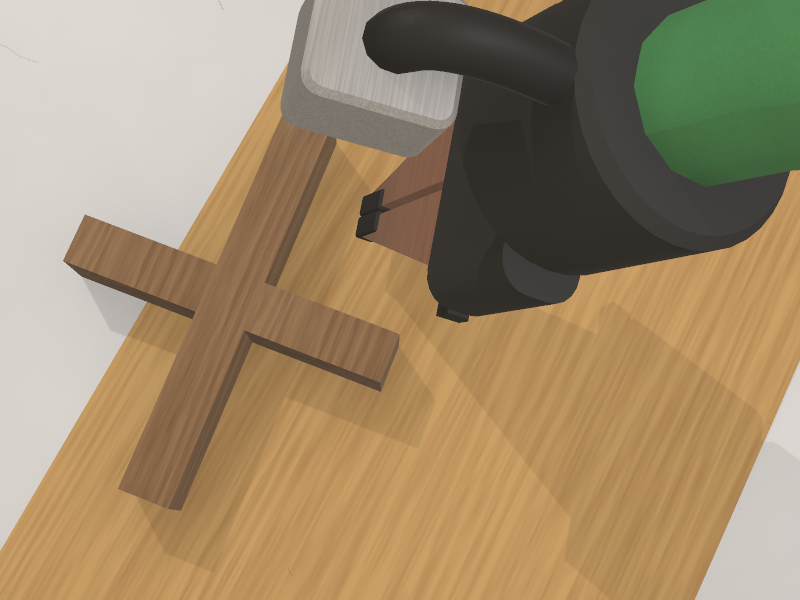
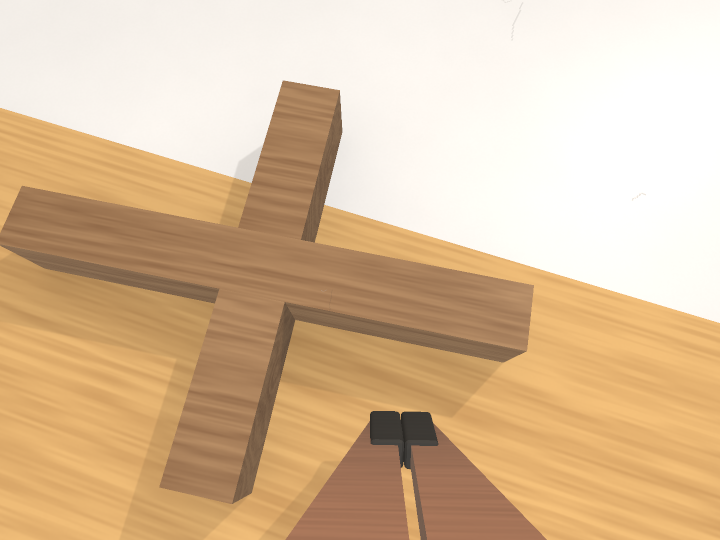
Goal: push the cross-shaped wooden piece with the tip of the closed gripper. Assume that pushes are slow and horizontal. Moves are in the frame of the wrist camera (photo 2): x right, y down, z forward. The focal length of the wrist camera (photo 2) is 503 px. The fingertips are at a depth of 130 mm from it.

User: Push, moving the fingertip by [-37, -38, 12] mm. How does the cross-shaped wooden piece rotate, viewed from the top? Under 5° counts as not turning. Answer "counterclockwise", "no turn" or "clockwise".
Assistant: no turn
